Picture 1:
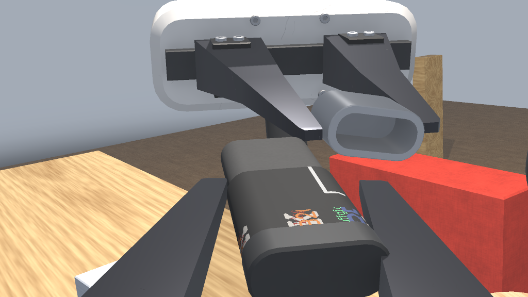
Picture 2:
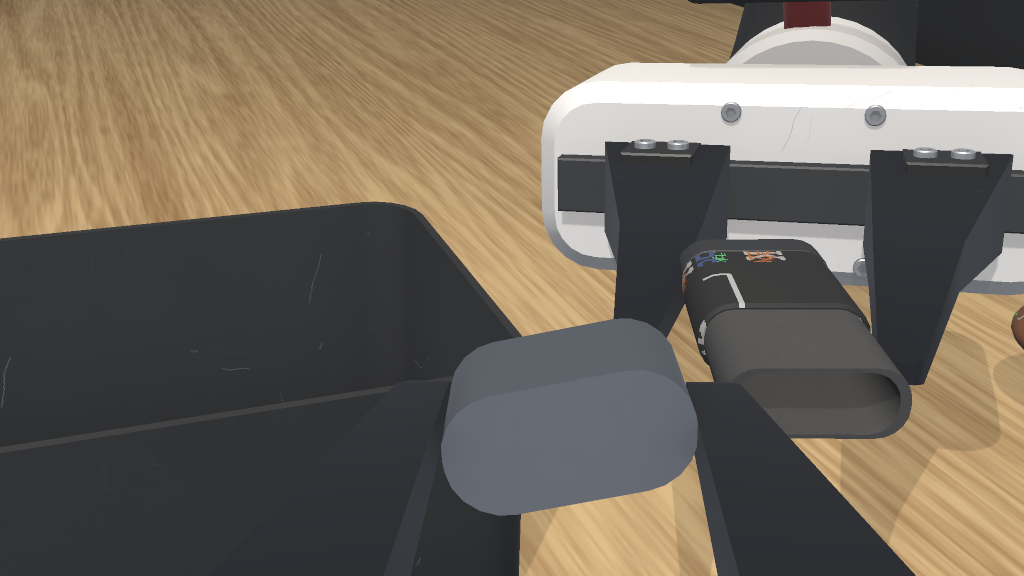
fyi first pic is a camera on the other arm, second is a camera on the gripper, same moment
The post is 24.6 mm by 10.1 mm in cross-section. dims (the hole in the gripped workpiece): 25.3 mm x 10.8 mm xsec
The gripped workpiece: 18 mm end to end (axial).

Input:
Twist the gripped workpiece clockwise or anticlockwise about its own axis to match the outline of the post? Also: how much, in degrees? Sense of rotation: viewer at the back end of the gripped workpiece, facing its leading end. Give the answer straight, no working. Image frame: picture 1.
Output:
Clockwise, 11°
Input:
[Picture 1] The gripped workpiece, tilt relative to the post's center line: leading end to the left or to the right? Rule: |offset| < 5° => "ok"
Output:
ok
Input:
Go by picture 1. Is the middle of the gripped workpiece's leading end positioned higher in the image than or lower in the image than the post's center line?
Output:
Higher
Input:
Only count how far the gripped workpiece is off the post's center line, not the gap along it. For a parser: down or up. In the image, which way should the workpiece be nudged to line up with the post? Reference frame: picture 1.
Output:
down
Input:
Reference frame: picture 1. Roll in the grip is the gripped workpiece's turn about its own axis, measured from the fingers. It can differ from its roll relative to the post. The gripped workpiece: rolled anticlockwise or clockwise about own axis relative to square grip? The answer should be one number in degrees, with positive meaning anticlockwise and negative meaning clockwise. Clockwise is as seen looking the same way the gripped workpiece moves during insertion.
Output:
11
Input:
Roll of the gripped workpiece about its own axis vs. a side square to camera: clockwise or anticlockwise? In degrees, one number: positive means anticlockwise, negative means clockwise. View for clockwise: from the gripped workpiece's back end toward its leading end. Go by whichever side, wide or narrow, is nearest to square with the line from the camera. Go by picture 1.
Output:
-28
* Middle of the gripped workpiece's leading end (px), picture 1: (377, 134)
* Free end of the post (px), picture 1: (264, 155)
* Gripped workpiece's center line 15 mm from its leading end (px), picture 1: (358, 119)
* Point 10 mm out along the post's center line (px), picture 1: (259, 144)
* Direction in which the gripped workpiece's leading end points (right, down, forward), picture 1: [0.21, 0.33, -0.92]
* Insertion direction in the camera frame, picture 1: [0.16, 0.33, -0.93]
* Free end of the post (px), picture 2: (817, 403)
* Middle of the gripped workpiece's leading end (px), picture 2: (564, 384)
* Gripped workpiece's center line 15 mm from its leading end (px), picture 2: (568, 433)
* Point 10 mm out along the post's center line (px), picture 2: (834, 436)
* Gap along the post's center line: 2 mm
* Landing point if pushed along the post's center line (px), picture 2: (564, 378)
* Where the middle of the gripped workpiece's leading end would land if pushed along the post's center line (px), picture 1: (379, 136)
